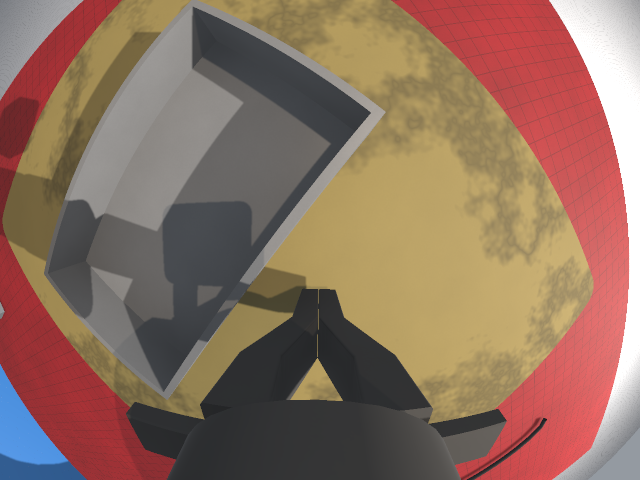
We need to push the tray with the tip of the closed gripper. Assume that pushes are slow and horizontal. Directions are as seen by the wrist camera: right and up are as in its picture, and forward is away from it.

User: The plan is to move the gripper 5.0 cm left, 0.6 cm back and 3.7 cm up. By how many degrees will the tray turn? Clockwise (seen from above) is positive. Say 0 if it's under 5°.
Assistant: 0

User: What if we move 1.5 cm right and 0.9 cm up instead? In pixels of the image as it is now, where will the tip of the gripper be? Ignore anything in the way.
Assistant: (348, 291)
